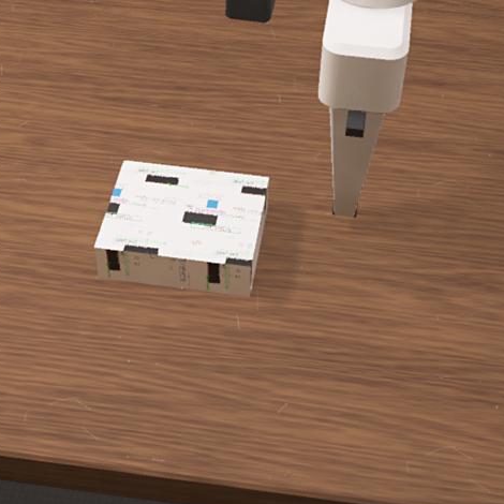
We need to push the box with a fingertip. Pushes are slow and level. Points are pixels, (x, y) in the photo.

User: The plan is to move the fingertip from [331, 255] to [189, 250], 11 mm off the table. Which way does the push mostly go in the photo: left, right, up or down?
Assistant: left

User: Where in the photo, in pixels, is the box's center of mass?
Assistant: [185, 226]

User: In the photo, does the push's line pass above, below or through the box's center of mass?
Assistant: Below it

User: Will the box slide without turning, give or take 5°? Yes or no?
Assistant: No
